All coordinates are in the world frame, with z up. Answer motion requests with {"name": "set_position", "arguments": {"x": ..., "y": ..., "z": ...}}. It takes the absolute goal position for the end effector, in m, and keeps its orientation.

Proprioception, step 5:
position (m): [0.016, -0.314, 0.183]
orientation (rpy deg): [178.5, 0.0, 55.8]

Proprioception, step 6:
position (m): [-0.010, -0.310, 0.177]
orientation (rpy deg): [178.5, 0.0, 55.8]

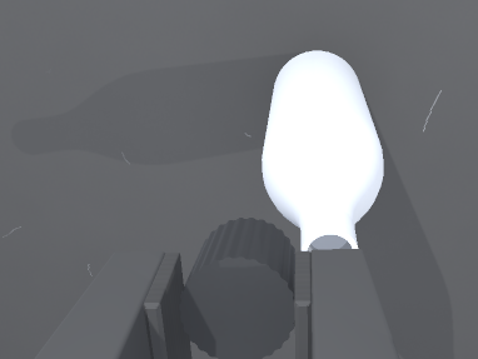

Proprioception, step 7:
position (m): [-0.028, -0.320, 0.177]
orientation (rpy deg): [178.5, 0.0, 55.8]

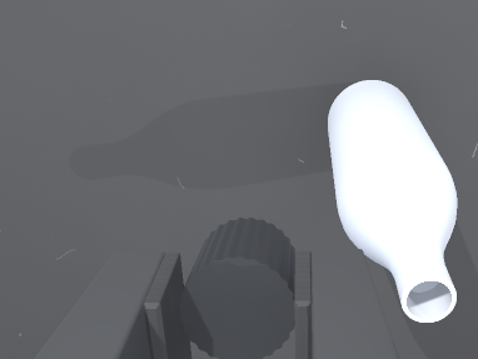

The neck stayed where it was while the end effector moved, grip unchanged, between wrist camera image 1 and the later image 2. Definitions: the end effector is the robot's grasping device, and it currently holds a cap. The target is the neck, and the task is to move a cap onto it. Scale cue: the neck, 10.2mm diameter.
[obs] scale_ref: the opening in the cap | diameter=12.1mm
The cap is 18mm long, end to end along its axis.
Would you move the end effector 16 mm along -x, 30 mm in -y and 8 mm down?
{"name": "set_position", "arguments": {"x": -0.044, "y": -0.350, "z": 0.169}}

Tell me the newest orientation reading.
[178.5, 0.0, 55.8]

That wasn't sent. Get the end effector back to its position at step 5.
{"name": "set_position", "arguments": {"x": 0.016, "y": -0.314, "z": 0.183}}
